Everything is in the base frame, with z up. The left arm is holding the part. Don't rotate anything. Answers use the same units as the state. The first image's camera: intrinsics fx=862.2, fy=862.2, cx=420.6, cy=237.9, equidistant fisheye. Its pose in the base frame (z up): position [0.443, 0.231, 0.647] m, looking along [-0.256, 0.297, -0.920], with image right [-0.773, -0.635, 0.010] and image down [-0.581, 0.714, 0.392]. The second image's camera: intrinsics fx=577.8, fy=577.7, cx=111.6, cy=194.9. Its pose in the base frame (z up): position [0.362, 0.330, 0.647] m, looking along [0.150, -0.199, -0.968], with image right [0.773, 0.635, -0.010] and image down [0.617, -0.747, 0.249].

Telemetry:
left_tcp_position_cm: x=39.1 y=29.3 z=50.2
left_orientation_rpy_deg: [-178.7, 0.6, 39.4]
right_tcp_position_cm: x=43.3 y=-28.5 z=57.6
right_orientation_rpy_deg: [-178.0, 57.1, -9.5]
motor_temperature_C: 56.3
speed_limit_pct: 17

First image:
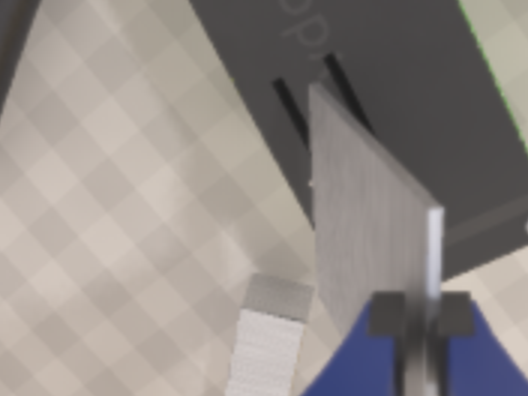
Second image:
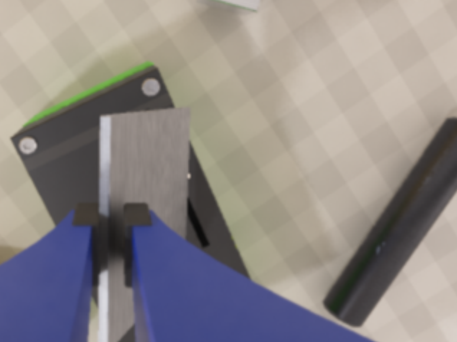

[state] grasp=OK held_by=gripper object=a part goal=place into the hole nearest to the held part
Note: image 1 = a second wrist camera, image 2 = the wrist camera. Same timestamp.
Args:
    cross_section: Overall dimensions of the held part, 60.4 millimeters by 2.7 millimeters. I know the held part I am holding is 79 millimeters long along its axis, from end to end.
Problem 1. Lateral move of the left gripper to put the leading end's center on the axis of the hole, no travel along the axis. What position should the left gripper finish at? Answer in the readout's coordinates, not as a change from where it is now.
x=39.0 y=29.2 z=50.2
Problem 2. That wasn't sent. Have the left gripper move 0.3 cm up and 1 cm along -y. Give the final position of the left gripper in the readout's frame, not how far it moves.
x=39.1 y=28.3 z=50.5
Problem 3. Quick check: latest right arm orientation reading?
[-178.0, 57.1, -9.5]
